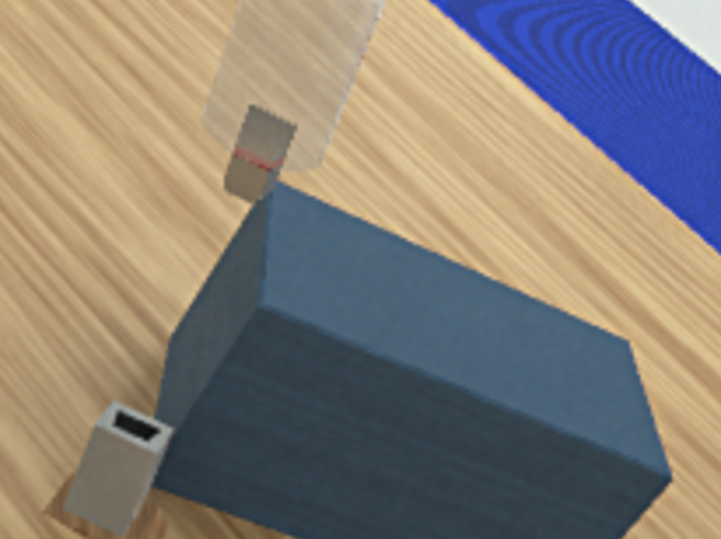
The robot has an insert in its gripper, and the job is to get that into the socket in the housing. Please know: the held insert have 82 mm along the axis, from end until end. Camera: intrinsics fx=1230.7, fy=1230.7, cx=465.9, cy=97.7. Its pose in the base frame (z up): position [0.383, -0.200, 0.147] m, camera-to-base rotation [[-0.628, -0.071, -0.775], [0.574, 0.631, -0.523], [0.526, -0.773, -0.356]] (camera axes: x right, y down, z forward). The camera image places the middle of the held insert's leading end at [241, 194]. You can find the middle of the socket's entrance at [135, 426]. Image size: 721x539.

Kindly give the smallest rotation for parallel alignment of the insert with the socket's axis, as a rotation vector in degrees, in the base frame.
[0, -2, 0]
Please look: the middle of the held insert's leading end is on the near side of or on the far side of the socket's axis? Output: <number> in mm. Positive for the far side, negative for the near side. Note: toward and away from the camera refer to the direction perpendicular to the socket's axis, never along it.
-4.9
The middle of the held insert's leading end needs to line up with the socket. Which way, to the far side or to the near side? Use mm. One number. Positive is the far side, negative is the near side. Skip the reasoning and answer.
4.9
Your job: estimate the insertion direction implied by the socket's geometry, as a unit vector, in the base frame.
[-0.09, 0.12, -0.99]
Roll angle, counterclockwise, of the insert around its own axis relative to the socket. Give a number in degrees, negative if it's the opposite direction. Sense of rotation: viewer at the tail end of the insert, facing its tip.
-2.8
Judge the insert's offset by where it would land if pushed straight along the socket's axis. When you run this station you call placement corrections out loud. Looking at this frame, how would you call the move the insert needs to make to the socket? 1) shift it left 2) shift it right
1
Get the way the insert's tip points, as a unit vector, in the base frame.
[-0.12, 0.12, -0.98]
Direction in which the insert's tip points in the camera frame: [-0.37, 0.85, 0.38]
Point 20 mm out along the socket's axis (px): [175, 325]
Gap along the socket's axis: 47.4 mm
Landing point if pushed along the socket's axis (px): [138, 451]
